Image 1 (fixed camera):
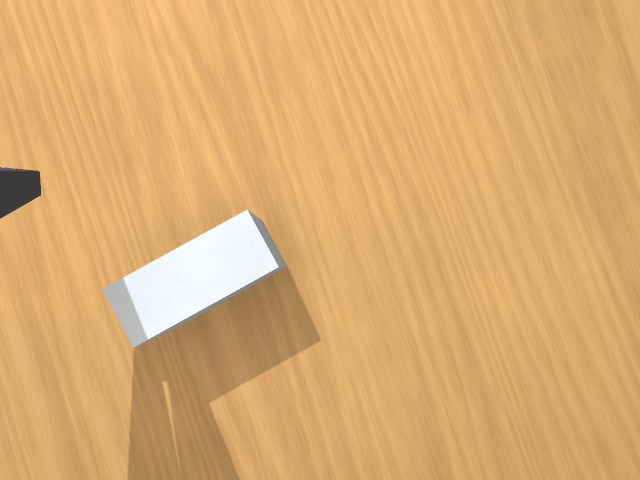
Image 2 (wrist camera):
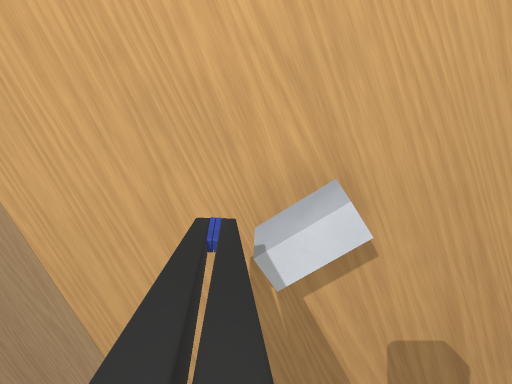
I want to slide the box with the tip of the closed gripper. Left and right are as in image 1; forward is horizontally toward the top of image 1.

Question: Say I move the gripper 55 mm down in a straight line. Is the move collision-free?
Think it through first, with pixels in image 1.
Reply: Path of the gripper's tip: [14, 180] to [100, 203]
Height above the table: 77 mm to 21 mm
Nothing is in the way.
Answer: Yes
